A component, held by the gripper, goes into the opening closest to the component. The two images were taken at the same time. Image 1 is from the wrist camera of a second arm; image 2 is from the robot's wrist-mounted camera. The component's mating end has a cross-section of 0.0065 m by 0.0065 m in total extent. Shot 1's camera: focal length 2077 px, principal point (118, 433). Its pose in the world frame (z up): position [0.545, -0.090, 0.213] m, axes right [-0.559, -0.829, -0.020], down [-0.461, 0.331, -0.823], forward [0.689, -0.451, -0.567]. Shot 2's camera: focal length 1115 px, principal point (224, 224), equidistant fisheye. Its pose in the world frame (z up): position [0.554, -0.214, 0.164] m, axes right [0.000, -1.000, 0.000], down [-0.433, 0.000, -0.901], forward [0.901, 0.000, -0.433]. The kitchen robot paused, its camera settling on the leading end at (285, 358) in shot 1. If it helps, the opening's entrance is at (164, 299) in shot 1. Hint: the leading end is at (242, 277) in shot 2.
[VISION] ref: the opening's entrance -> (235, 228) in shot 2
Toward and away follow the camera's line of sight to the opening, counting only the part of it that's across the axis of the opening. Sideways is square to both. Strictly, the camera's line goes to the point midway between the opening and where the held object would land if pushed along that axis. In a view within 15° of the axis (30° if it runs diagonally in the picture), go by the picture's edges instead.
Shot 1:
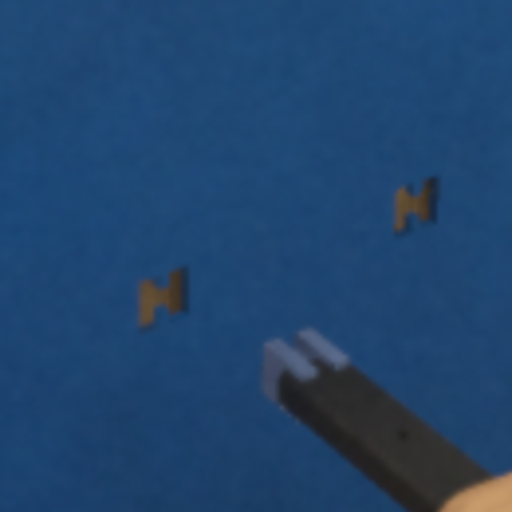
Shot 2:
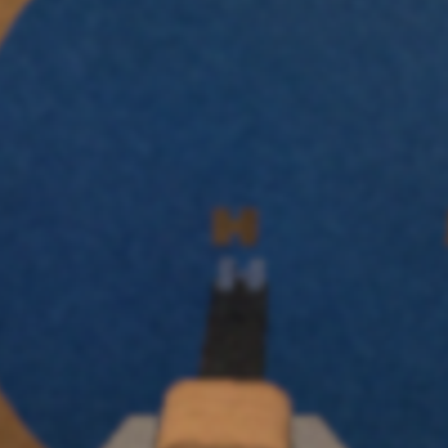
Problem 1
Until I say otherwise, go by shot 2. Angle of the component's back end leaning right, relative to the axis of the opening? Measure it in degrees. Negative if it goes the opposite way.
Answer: -4
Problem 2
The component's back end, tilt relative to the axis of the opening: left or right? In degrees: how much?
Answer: 4 degrees left
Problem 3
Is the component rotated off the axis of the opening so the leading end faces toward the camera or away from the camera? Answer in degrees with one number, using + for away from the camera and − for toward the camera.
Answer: 0
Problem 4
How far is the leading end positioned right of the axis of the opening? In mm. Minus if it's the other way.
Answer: 0.9
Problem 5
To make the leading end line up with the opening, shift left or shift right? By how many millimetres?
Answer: 0.9 mm left
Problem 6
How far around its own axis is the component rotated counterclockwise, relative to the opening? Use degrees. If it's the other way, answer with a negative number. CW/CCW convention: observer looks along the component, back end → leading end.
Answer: -1
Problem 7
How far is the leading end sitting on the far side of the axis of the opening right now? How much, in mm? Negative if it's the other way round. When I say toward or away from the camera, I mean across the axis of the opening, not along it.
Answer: -2.9
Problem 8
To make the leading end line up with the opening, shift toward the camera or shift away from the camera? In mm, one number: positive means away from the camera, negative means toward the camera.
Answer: 2.9
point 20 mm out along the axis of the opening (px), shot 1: (263, 371)
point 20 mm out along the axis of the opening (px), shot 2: (236, 284)
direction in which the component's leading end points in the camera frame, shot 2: [0.06, -0.44, 0.90]
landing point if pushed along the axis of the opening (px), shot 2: (240, 213)
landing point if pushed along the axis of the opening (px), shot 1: (170, 277)
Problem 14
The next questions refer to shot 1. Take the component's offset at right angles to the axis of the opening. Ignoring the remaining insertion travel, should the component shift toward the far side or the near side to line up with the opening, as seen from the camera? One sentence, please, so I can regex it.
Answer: It should shift toward the far side.
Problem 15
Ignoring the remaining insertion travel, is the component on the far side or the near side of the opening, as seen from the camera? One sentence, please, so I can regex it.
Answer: It is on the near side.
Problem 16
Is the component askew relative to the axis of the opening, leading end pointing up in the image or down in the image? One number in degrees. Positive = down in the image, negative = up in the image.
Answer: -3
